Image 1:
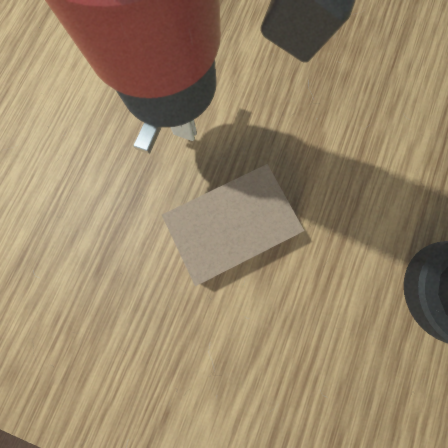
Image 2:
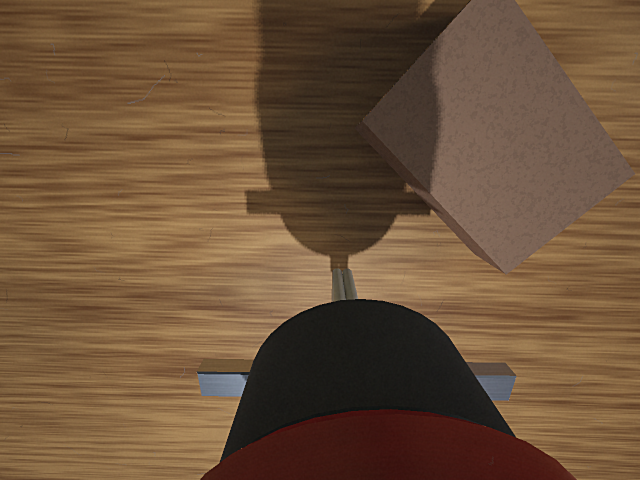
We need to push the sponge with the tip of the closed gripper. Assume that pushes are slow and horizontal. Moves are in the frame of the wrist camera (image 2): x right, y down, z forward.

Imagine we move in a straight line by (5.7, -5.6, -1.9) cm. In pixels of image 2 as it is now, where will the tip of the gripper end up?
(470, 168)

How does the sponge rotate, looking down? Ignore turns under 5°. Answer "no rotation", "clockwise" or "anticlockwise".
no rotation
